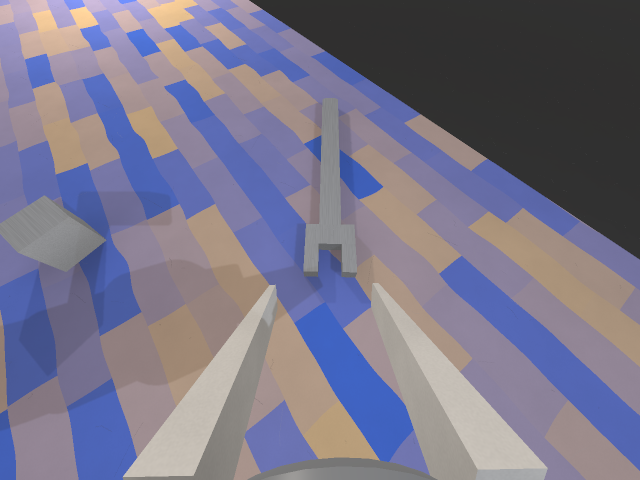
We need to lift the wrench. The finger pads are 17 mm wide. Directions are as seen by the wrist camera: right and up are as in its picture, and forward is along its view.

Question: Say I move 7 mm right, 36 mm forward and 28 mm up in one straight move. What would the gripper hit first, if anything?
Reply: Nothing

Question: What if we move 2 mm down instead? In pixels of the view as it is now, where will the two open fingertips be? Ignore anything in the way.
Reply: (276, 299) and (371, 297)

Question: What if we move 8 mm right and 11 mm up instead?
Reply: (290, 278) and (384, 277)

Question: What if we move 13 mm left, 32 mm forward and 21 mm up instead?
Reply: (266, 259) and (344, 257)

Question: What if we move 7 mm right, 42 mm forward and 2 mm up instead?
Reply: (295, 281) and (369, 280)

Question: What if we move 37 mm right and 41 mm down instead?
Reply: (337, 362) and (431, 360)

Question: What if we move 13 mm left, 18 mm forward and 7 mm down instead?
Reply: (262, 300) and (347, 298)
